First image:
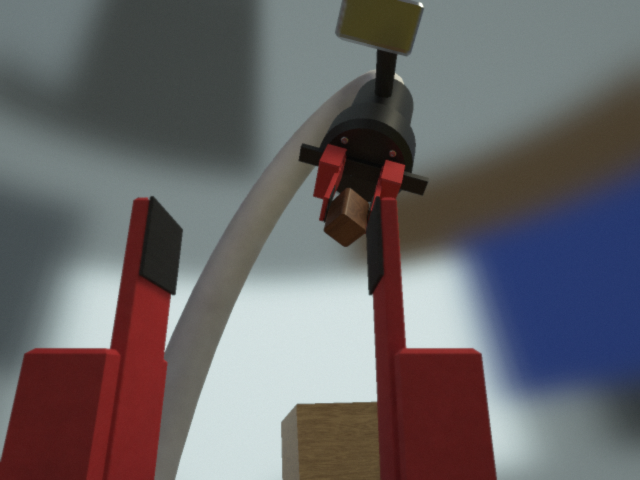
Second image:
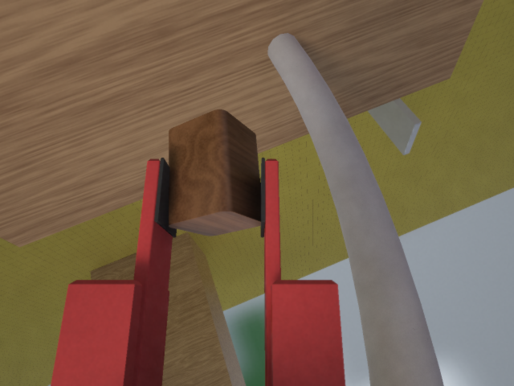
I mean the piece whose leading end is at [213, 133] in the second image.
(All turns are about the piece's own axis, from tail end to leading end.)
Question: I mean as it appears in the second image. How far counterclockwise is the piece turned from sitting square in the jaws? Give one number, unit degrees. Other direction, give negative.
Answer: 30
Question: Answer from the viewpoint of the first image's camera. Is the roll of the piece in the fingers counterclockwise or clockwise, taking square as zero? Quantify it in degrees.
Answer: clockwise, 30°
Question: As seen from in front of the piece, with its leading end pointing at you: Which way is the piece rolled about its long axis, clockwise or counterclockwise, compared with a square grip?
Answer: clockwise
